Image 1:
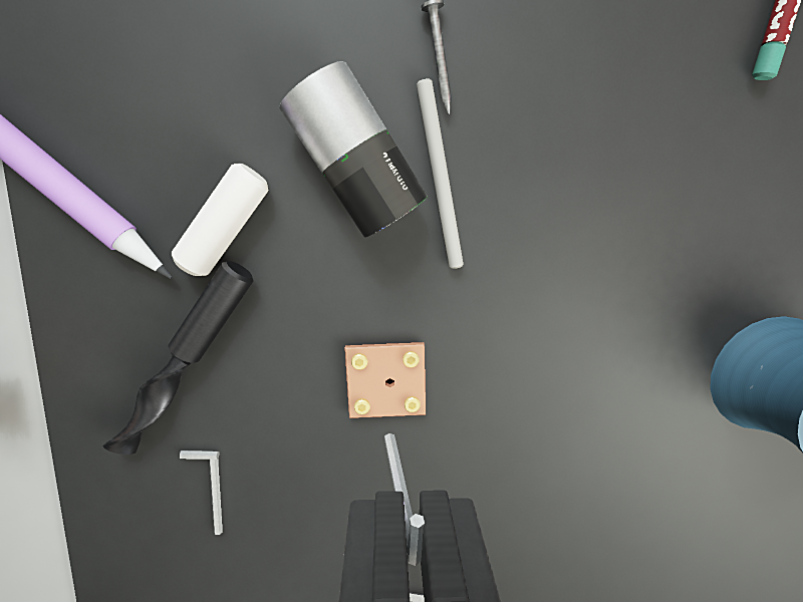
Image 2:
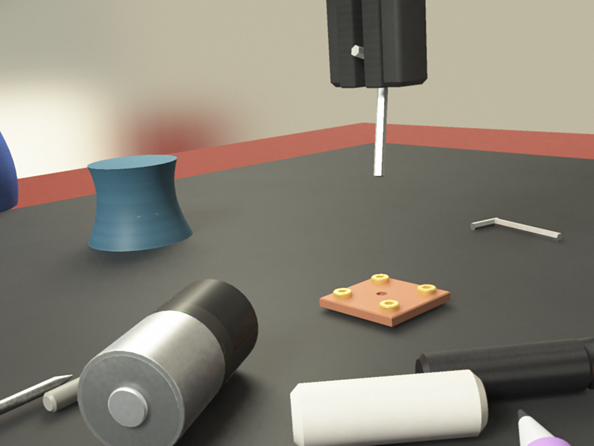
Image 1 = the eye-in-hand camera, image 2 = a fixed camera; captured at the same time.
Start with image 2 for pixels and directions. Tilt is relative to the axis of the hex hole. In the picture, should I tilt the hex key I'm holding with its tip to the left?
No
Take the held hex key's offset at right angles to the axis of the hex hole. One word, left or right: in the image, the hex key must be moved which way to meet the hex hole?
left
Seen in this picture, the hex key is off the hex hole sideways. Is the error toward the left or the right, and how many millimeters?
Toward the right, 0.6 mm
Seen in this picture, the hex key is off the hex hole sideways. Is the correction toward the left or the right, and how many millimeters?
Toward the left, 0.6 mm
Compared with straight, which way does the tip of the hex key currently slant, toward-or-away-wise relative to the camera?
Toward the camera
